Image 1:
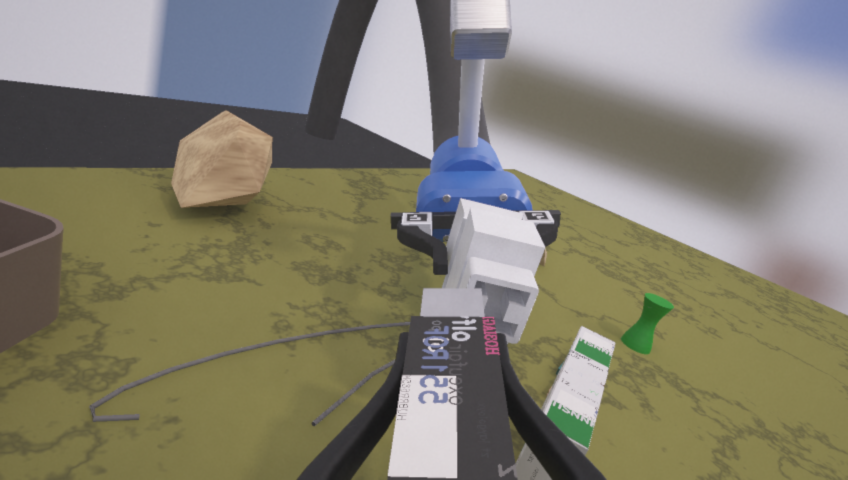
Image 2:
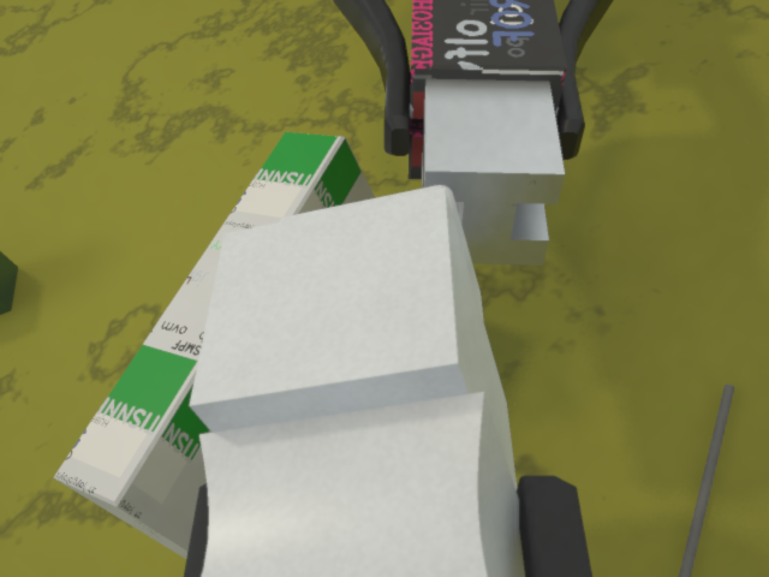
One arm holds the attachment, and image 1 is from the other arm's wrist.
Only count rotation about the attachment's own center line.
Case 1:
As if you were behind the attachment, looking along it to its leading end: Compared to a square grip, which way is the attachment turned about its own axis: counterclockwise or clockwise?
counterclockwise
